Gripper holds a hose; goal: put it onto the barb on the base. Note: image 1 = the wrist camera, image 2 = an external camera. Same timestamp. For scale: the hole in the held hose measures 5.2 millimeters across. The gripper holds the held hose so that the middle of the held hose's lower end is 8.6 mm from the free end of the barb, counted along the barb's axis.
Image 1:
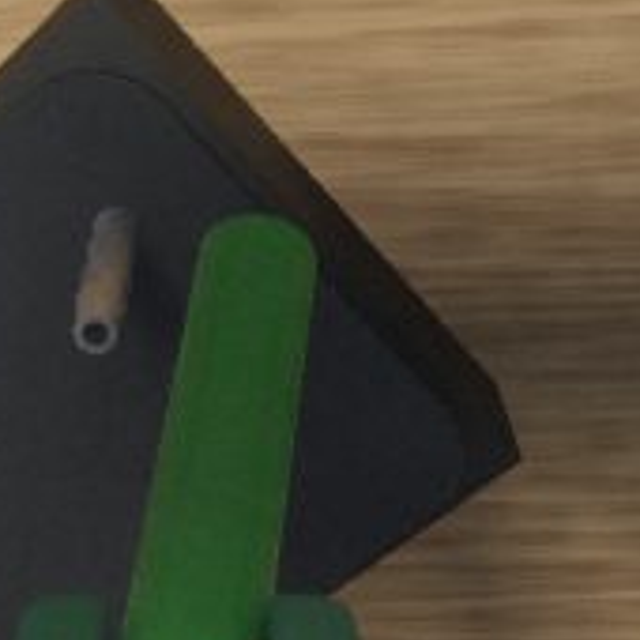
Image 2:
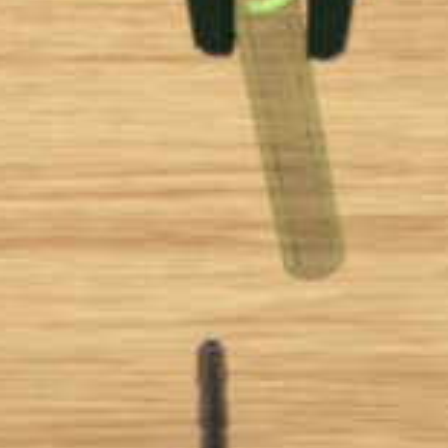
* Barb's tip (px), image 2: (210, 342)
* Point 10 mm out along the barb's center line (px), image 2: (208, 274)

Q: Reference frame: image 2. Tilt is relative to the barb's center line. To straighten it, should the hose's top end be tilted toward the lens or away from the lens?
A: Away from the lens, 19 degrees.

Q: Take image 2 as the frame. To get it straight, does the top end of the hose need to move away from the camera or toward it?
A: Away
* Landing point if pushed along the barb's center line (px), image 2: (315, 319)
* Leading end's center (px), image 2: (315, 261)
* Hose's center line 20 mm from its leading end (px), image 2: (292, 145)
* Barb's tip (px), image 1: (95, 333)

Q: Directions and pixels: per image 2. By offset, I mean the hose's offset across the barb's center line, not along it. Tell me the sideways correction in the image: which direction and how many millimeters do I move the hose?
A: Left, 15.1 mm
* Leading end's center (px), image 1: (258, 257)

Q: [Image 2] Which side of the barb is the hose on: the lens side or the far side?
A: the far side

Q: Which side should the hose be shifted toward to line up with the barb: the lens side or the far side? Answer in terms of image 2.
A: the lens side
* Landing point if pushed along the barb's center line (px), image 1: (257, 218)
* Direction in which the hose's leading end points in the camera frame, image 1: [0.14, -0.81, 0.58]

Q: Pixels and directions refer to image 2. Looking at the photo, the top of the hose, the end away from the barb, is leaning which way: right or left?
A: left

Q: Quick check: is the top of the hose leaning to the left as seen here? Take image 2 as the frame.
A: Yes.
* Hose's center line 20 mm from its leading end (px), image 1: (225, 453)
